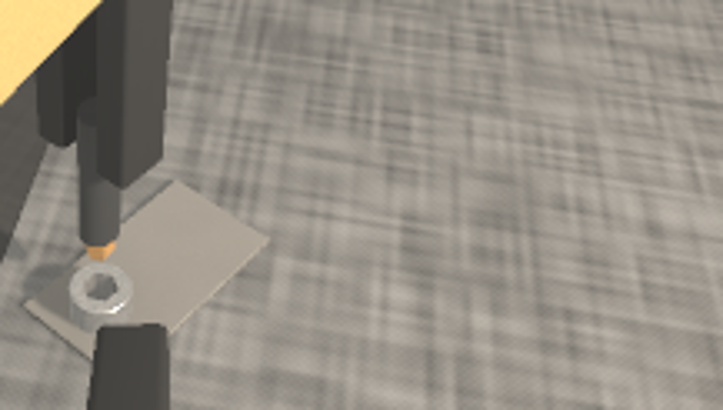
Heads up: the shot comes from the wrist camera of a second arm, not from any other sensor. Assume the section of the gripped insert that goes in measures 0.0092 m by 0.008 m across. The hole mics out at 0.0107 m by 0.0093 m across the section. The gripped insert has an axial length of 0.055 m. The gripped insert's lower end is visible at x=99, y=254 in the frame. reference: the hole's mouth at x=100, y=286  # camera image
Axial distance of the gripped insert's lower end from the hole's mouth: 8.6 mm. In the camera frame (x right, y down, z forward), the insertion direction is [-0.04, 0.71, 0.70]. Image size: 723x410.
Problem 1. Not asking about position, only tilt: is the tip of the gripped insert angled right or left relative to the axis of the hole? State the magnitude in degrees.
0°
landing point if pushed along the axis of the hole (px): x=99, y=273

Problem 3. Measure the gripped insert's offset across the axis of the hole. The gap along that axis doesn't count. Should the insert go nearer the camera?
Yes

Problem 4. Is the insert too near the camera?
No
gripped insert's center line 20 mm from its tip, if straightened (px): x=99, y=206
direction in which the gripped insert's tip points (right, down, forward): [-0.04, 0.71, 0.70]

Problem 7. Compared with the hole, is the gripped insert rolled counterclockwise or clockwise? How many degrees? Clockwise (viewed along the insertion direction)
Hard to tell from this view: probably between 8° clockwise and 23° counterclockwise. A closer look or another angle would help.
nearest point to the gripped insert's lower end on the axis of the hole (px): x=100, y=267
